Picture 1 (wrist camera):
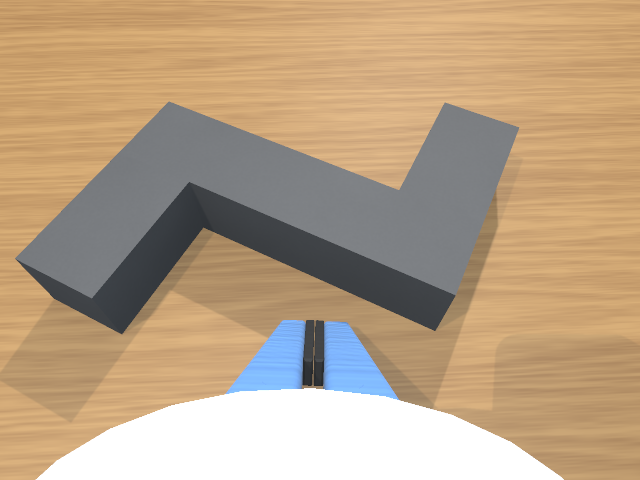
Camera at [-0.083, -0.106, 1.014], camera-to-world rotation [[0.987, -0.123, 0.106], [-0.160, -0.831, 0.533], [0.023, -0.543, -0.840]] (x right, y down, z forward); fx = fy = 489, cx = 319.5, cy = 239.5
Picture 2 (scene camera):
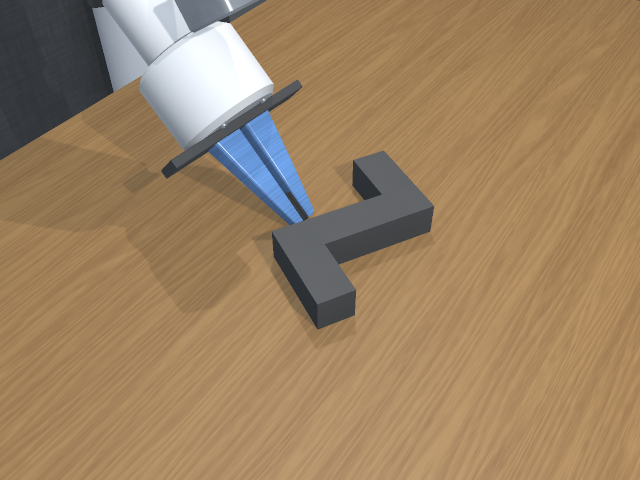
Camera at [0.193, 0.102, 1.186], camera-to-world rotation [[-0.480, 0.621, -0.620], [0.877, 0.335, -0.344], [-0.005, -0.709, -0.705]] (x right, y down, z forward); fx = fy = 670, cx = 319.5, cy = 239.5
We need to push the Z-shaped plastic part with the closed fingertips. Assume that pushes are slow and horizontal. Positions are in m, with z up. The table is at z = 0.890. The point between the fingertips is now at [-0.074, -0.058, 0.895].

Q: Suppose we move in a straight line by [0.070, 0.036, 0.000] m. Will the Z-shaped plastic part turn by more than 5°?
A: Yes

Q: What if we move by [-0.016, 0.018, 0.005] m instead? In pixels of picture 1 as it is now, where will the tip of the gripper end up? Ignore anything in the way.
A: [243, 269]
